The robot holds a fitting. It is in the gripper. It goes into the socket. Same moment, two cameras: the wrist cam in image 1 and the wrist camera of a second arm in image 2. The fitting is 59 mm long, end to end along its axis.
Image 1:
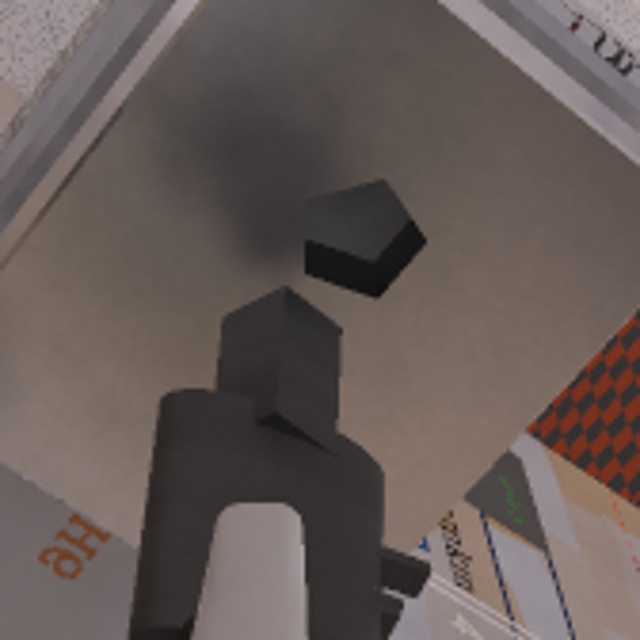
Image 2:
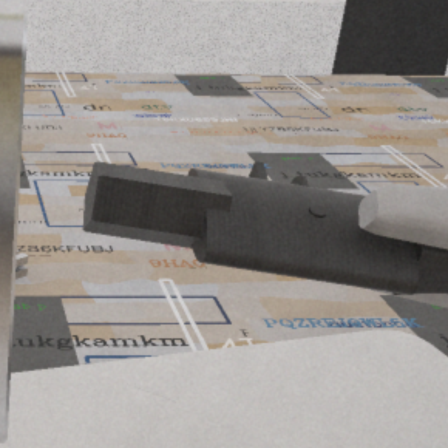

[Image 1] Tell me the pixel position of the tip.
[281, 335]

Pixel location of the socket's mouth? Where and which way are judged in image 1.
[360, 239]

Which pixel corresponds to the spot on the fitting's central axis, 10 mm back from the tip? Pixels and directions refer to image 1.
[275, 412]

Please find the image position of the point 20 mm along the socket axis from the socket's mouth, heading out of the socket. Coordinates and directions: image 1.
[374, 359]

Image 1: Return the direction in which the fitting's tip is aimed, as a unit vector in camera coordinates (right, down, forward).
[0.00, -0.73, 0.69]

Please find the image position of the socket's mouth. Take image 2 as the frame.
[19, 134]

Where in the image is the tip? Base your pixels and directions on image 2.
[90, 196]

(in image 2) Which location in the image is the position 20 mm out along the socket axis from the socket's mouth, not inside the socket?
[179, 140]

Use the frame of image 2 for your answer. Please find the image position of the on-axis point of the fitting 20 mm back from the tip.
[245, 221]

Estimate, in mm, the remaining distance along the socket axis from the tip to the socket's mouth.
9.2 mm

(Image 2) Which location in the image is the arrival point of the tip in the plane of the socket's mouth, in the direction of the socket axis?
[17, 193]

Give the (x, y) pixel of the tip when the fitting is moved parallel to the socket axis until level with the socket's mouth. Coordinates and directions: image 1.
[278, 282]

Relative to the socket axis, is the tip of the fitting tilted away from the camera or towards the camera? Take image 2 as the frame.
Towards

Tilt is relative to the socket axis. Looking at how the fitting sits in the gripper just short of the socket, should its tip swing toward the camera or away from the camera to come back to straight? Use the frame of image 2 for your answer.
Its tip should swing 4° away from the camera.

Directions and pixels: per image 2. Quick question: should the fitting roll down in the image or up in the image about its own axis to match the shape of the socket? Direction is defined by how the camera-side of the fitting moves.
Up

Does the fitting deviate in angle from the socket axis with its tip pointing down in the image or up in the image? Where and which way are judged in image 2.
Up

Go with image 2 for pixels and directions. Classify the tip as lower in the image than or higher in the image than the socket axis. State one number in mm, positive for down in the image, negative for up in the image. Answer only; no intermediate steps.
7.4

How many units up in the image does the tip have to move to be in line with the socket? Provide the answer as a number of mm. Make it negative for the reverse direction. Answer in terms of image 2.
7.4

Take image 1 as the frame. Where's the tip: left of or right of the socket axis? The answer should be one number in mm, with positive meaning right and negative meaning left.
-6.7

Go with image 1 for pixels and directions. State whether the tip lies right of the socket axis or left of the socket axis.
Left
